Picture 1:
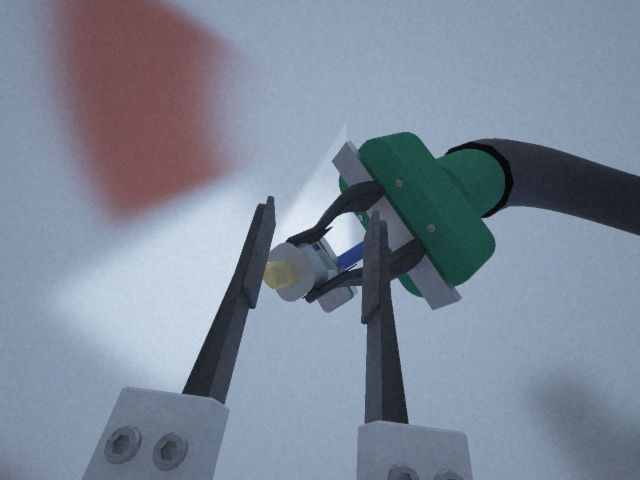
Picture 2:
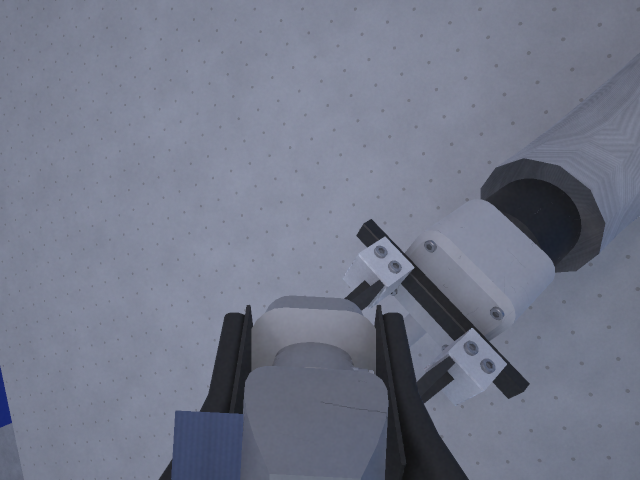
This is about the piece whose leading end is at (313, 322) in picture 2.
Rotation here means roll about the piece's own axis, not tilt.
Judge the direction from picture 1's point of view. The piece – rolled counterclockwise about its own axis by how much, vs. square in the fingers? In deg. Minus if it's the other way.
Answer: 3
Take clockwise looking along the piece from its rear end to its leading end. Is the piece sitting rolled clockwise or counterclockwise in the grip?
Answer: Clockwise
